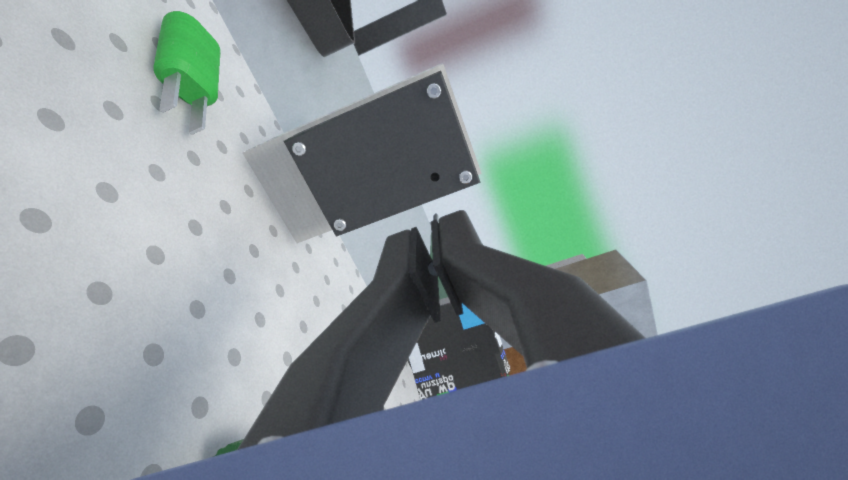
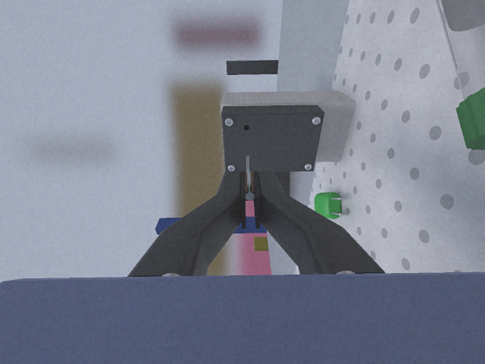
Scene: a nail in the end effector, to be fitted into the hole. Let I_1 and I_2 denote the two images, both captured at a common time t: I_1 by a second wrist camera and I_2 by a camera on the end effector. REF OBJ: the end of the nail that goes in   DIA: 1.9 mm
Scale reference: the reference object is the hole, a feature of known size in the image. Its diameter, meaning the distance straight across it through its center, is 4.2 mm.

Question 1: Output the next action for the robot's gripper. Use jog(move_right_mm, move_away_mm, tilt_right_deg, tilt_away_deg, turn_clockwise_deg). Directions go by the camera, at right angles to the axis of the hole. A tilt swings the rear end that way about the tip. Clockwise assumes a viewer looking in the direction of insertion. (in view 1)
jog(-0.3, -0.2, 0, 0, 0)
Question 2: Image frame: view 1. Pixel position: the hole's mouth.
(435, 177)
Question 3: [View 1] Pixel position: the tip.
(435, 213)
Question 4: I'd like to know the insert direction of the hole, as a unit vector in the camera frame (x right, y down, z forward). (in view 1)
[0.03, -0.43, 0.90]
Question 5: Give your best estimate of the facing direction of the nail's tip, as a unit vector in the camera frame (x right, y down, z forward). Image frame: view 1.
[0.03, -0.43, 0.90]
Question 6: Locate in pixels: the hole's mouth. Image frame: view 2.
(246, 127)
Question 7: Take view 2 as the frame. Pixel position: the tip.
(247, 155)
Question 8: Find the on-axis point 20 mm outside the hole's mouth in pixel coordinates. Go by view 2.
(247, 138)
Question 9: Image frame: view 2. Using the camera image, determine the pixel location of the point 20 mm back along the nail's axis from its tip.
(248, 173)
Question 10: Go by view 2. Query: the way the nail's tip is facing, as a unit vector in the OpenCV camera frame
[-0.01, -0.56, 0.83]
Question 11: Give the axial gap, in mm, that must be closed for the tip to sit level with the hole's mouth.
43.8 mm
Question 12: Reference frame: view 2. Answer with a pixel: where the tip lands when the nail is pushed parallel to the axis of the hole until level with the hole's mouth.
(246, 127)
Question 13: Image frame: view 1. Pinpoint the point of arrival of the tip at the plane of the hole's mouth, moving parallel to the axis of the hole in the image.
(435, 177)
